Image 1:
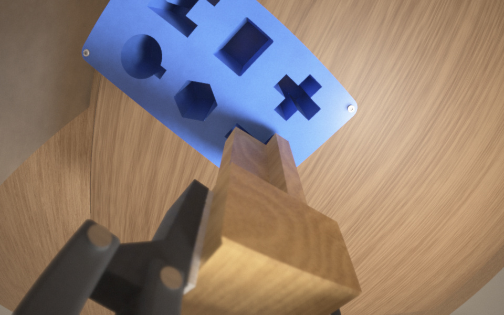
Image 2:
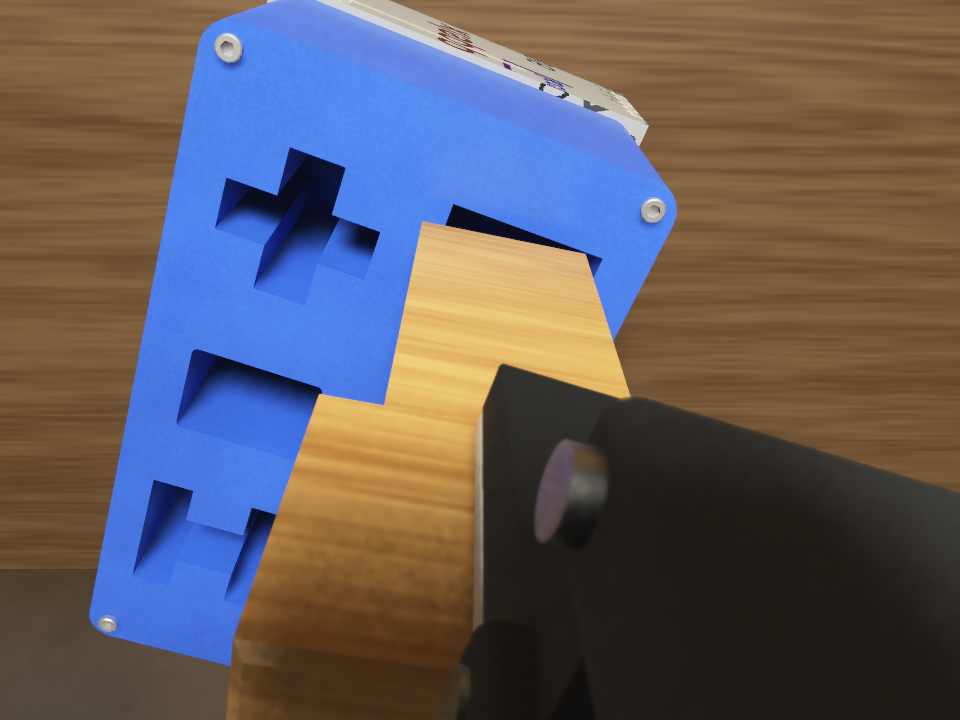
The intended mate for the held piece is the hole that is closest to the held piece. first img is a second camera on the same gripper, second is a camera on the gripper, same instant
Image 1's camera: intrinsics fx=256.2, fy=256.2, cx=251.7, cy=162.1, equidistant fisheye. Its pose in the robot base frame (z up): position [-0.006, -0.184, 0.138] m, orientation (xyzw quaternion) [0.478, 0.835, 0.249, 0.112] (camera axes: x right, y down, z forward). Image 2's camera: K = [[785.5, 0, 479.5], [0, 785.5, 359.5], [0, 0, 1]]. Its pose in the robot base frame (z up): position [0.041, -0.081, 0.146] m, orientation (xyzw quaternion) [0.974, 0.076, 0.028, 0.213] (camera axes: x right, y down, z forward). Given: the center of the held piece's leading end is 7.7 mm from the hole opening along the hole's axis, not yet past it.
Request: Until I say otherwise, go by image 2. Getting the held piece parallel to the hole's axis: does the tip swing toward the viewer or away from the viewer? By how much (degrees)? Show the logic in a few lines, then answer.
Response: Tip at (487, 311)
30 mm back along its center line: (488, 386)
If it were straight, that would be at (488, 386)
The difference has a component of 0.0 px toward the viewer
At about 5.02 px/mm, that's 0.0 / 5.02 = 0.0 mm
Its rear end leans asin(0.0 / 30) = 0° that way
So: 0°
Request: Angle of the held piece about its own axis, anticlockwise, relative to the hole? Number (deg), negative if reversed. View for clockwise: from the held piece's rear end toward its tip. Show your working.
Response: Across its tip, its midline runs from (408, 296) to (564, 326)
Matched to the hole, that would run from (411, 285) to (560, 337)
So it's rolled about 9° anticlockwise
So: 9
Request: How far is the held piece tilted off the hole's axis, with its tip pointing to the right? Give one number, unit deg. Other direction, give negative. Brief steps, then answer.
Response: Tip at (487, 311)
30 mm back along its center line: (488, 386)
If it were straight, that would be at (488, 386)
The difference has a component of 0.0 px to the right
At about 5.83 px/mm, that's 0.0 / 5.83 = 0.0 mm
Its rear end leans asin(0.0 / 30) = 0° that way
So: 0
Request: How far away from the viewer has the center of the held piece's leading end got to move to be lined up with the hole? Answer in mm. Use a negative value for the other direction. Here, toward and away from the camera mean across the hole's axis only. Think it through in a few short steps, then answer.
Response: Image 2: tip at (487, 311), hole at (499, 300)
Image 1: tip at (252, 147), hole at (249, 145)
Let g be the gap along the axis, d the offset away from image 2's camera, and s the offset to the right in image 2
s ≈ -2.7 mm
In image 2 it looks 2.1 mm out along the axis: 0.41 g + 0.91 d + 0.02 s = 2.1
In image 1 it looks 1.2 mm out along the axis: 0.42 g - 0.29 d + 0.86 s = 1.2
Solving: g = 7.6 mm, d = -1.1 mm
So: 1.1
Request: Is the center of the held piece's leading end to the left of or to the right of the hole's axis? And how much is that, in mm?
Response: Left, 2.7 mm
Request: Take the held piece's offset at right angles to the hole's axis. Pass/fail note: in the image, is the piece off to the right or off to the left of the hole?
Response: Off to the left
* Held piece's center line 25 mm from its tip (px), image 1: (252, 167)
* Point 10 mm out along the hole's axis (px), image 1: (249, 152)
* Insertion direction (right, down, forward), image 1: [0.00, -0.48, 0.88]
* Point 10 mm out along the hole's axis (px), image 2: (500, 321)
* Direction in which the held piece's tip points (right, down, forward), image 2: [0.00, -0.48, 0.88]
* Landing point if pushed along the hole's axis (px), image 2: (487, 296)
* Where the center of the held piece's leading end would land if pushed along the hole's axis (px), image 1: (252, 142)
